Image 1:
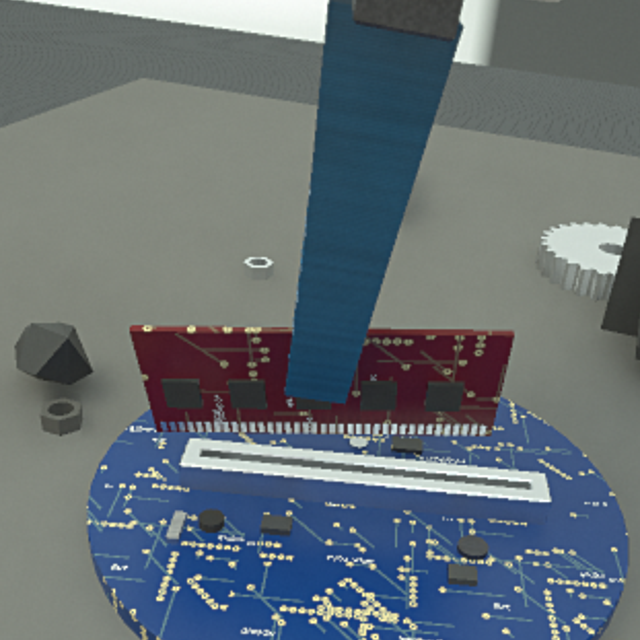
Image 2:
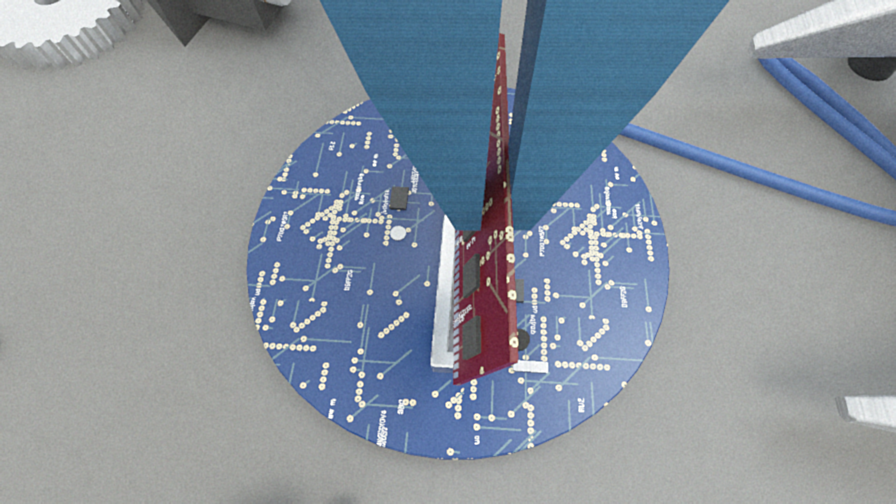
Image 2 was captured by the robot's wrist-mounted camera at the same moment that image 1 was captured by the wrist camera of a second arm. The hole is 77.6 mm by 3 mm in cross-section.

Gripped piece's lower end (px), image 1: (323, 431)
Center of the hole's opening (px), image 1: (366, 468)
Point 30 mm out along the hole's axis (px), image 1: (378, 355)
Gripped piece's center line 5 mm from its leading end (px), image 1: (323, 417)
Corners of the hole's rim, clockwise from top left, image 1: (203, 448), (529, 480), (531, 488), (200, 455)
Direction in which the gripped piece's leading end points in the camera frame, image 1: [-0.01, 0.61, 0.79]
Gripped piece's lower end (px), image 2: (457, 237)
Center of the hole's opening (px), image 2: (462, 219)
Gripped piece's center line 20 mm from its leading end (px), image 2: (484, 201)
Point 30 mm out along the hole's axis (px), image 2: (464, 153)
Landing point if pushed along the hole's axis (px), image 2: (457, 251)
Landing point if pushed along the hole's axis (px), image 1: (321, 461)
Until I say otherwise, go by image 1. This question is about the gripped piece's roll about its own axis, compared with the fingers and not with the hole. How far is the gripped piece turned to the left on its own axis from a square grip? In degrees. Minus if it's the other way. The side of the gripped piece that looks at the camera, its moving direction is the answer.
0.6
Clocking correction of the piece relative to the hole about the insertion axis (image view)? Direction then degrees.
CW 3.9 deg
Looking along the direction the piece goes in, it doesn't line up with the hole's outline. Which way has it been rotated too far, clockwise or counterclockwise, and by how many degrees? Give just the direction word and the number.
counterclockwise 3.9
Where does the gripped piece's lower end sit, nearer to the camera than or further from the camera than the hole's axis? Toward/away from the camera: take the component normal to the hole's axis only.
Further
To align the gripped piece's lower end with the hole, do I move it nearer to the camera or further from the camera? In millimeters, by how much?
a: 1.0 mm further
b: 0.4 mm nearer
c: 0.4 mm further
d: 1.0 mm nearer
d
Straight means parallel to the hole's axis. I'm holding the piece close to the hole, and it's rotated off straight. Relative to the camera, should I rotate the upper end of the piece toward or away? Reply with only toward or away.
away
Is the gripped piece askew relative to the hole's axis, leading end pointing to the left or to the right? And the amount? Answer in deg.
2.8° right
